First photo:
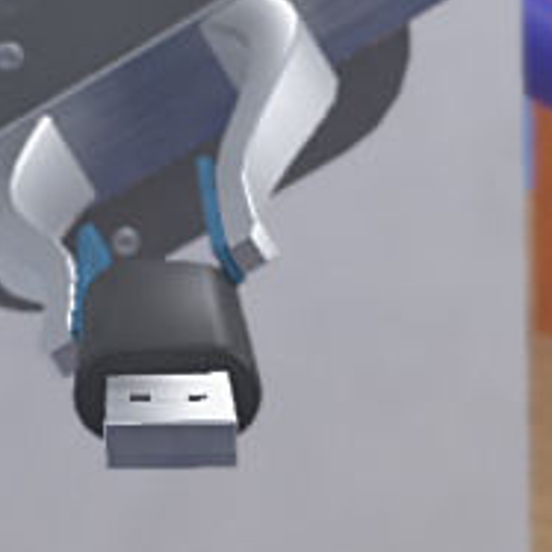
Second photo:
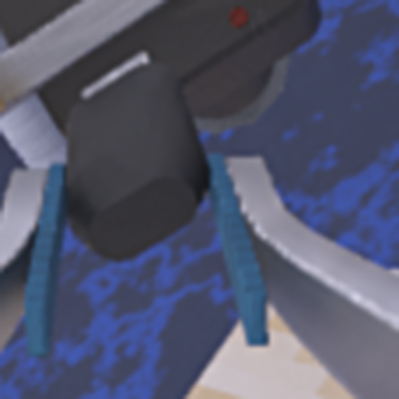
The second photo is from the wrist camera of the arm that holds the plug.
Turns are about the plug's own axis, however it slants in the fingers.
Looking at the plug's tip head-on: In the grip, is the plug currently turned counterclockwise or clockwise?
clockwise
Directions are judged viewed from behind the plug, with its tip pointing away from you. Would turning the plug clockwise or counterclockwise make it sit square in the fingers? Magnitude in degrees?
30° clockwise
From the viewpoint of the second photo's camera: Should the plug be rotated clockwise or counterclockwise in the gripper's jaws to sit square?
clockwise
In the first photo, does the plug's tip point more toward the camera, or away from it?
toward
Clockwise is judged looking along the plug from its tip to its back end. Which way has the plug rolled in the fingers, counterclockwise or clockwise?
clockwise
